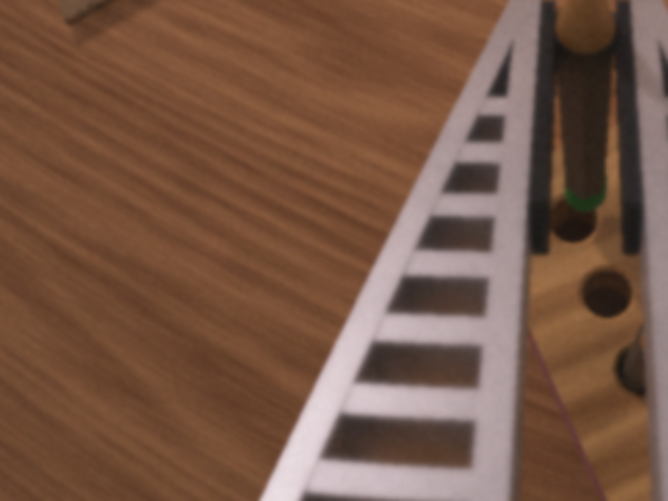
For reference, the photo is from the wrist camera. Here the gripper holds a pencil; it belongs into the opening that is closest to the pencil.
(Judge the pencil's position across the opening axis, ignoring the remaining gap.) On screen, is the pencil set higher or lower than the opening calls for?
higher
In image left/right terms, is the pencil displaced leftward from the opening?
No
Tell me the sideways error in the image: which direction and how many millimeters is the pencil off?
Right, 2.6 mm
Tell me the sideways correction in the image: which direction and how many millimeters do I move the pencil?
Left, 2.6 mm
